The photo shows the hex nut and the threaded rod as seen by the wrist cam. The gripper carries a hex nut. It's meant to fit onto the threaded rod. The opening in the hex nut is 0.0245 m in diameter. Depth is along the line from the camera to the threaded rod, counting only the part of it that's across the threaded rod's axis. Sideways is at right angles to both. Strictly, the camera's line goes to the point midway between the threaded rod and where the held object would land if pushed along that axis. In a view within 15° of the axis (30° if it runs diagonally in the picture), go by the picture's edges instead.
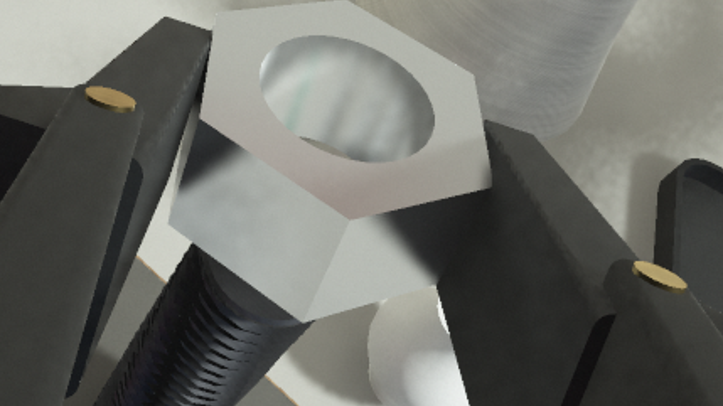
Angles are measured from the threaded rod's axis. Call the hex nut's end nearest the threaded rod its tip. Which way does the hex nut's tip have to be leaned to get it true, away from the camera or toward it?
Away
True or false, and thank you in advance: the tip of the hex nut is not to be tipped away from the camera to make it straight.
False
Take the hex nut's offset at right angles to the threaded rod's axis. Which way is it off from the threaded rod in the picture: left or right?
Left
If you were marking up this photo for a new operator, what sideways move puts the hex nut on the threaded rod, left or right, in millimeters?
Right, 1 mm
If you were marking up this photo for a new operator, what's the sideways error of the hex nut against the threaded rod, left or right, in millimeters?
Left, 1 mm
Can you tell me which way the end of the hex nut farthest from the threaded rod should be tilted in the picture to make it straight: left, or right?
Right
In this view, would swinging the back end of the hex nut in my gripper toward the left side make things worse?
Yes
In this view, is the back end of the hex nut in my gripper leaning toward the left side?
Yes
